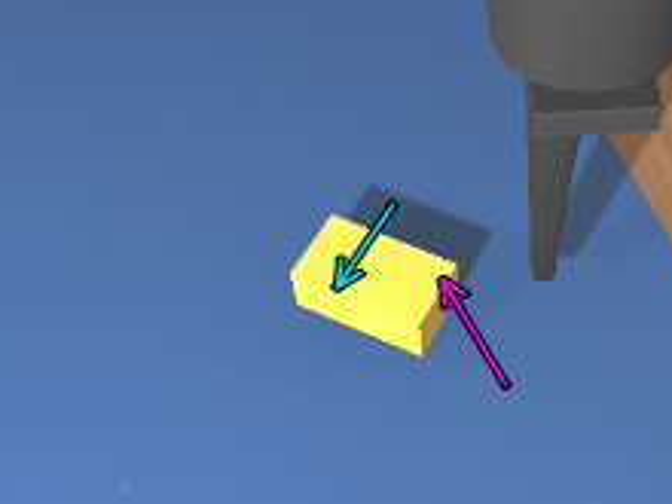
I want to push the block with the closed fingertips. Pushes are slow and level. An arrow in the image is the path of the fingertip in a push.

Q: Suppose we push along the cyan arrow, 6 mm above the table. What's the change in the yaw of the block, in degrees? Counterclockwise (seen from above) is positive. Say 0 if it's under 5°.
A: 47
